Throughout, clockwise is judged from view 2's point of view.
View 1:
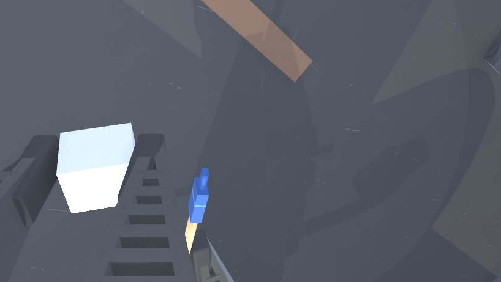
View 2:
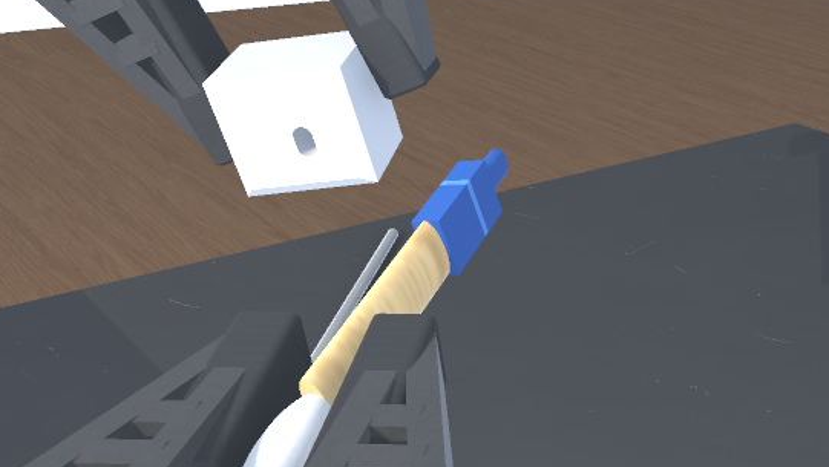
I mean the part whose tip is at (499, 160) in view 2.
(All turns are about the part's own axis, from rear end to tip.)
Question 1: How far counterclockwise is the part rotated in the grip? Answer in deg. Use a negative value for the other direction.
11
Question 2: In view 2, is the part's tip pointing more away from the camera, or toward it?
away
